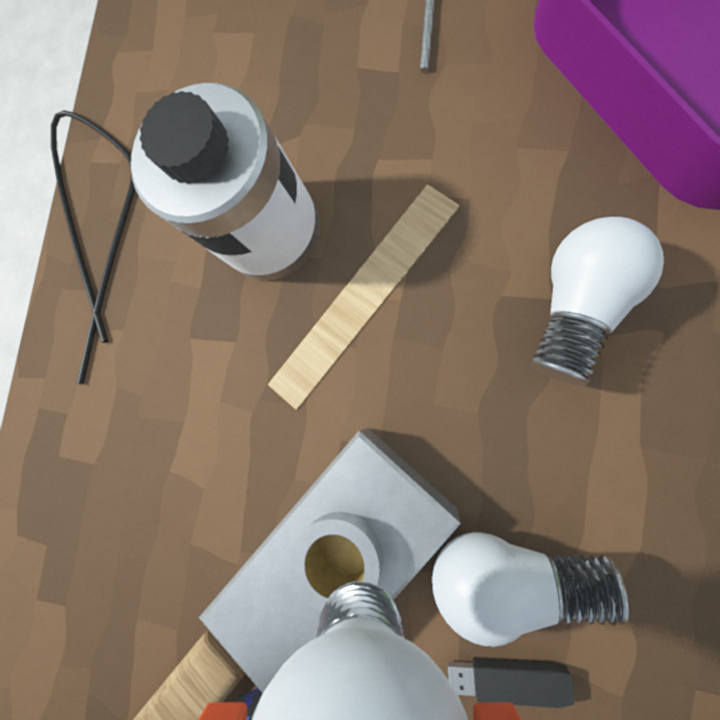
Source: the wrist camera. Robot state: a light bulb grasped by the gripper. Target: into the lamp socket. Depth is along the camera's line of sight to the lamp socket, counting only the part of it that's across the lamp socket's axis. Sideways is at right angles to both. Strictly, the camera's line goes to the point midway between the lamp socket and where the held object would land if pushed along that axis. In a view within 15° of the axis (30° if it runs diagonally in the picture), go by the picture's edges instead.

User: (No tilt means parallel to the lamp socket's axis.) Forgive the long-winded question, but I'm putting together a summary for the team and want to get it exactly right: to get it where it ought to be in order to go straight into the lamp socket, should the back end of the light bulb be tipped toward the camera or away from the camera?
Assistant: Away

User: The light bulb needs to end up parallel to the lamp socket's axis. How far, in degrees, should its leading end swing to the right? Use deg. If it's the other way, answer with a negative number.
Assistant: 8

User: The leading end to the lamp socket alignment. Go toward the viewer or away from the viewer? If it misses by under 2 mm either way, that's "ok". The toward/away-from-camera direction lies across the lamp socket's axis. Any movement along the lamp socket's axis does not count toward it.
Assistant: away

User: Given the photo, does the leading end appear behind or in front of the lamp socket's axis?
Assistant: in front
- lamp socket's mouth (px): (334, 566)
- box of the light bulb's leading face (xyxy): [322, 582, 397, 663]
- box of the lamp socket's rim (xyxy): [304, 534, 364, 599]
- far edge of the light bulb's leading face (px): (343, 659)
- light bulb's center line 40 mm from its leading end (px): (359, 713)
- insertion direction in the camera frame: [0.18, 0.11, 0.98]
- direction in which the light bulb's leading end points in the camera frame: [0.00, 0.15, 0.99]

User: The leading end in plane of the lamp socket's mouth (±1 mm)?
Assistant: no
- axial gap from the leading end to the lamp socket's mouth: 42 mm
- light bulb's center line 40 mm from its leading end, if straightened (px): (327, 718)
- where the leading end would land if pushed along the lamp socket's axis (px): (378, 569)
